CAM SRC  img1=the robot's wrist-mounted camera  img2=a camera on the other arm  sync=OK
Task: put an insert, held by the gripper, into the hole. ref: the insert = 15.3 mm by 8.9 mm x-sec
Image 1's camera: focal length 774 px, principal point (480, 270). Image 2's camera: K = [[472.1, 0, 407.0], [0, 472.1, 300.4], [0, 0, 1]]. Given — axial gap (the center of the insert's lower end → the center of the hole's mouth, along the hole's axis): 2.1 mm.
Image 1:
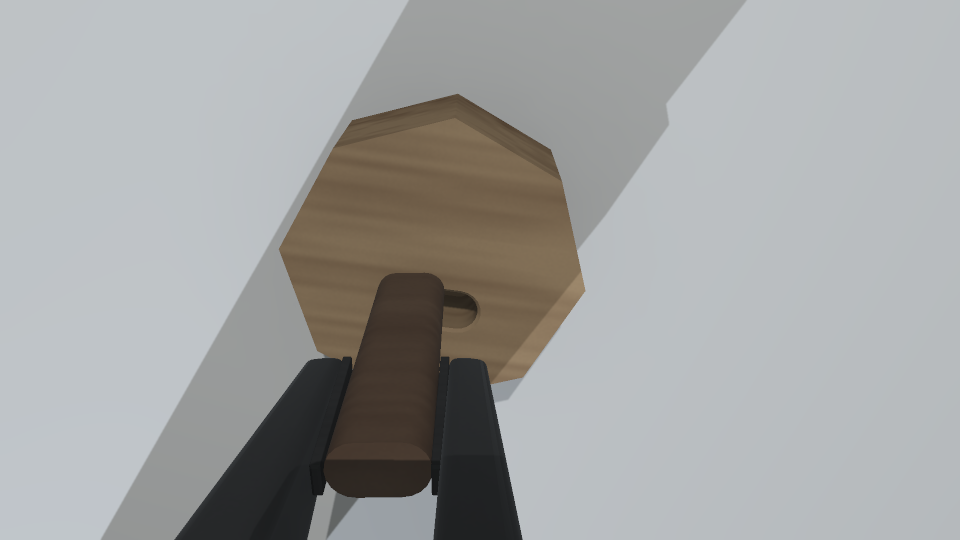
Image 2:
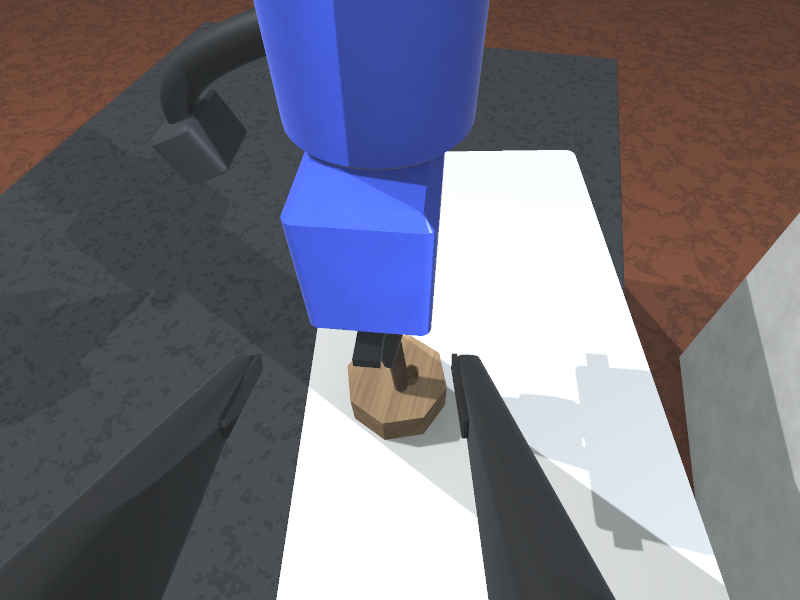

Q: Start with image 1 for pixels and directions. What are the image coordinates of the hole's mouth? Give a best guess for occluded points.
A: (443, 310)
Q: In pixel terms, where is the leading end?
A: (411, 291)
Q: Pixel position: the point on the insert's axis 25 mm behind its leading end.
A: (403, 334)
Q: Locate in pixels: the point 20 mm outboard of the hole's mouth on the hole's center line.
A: (440, 352)
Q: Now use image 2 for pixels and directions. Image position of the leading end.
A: (401, 381)
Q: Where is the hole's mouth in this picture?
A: (411, 374)
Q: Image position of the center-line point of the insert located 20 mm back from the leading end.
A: (398, 366)
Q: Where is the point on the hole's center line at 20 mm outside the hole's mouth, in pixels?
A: (410, 359)
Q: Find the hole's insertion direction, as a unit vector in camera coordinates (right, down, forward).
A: [0.02, 0.61, 0.79]
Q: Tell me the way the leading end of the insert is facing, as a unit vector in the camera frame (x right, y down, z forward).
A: [0.10, 0.63, 0.77]
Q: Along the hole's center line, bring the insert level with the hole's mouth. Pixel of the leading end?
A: (401, 383)
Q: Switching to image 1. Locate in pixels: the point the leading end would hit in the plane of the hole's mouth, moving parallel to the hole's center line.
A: (412, 287)
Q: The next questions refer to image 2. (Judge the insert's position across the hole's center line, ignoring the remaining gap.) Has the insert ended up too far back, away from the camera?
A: No
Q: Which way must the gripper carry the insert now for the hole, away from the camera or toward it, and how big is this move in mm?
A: Away from the camera, 6.4 mm.
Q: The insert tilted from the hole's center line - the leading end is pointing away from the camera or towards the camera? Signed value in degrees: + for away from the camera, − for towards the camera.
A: -2
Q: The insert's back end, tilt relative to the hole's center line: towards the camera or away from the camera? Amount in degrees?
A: away, 2°
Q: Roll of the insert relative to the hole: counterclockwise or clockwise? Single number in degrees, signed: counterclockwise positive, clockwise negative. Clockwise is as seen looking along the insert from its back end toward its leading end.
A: 9
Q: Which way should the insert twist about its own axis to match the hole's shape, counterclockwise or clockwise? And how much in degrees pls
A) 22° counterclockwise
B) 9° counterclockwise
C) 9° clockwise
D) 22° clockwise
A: C
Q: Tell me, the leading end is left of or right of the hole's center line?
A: left
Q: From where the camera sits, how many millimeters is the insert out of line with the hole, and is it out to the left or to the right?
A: 6.9 mm, to the left
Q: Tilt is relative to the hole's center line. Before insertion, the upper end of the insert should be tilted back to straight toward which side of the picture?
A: Right
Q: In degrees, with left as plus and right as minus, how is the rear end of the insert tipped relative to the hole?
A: +4°
